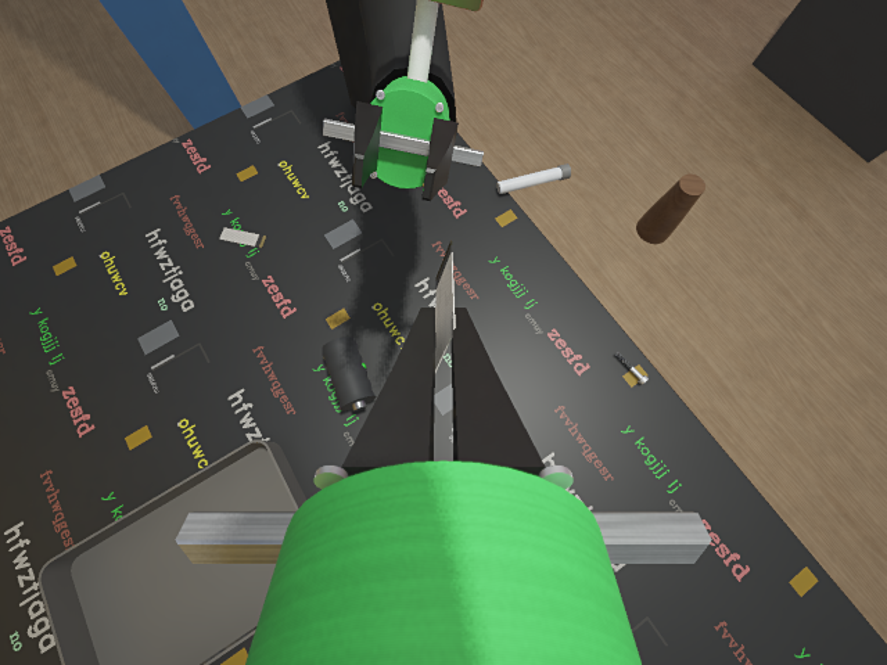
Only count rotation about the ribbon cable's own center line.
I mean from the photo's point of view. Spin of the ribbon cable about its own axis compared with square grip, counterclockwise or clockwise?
Clockwise
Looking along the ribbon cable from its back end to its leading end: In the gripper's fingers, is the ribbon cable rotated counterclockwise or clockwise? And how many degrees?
Clockwise, 19.7°
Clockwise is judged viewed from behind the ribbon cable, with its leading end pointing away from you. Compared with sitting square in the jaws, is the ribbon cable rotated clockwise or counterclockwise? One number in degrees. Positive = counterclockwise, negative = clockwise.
-19.7
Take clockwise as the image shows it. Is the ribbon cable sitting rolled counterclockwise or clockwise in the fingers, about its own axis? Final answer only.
Clockwise
